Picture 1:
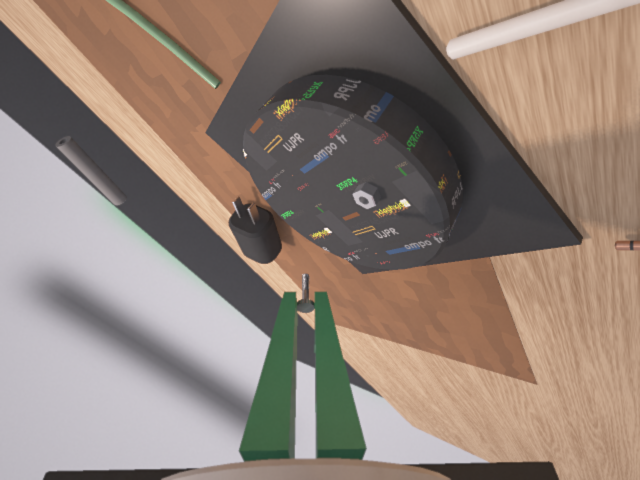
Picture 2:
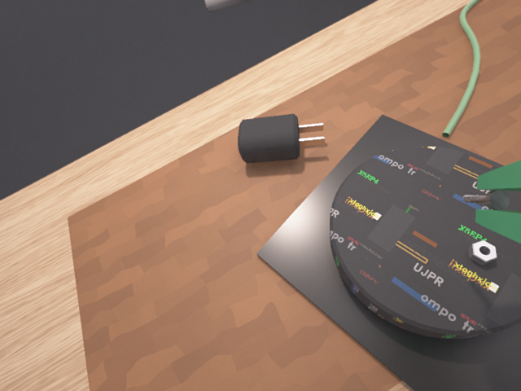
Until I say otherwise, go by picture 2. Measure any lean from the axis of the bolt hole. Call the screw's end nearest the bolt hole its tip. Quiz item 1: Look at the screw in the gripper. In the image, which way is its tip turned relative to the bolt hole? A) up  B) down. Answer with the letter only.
A
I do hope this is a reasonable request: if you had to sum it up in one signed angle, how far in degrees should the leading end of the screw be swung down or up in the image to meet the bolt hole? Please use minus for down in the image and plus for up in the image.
-31°
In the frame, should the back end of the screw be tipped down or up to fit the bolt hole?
up
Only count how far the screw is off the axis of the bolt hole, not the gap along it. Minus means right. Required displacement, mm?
-16 mm
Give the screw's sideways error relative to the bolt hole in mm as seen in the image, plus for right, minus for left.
-16 mm
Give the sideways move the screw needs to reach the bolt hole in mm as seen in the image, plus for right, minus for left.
+16 mm
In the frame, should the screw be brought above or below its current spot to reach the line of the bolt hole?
Below
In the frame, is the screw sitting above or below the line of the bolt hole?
Above
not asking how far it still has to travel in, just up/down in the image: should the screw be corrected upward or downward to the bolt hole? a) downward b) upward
a
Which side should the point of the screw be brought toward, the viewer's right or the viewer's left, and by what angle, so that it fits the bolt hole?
The viewer's right, 11°
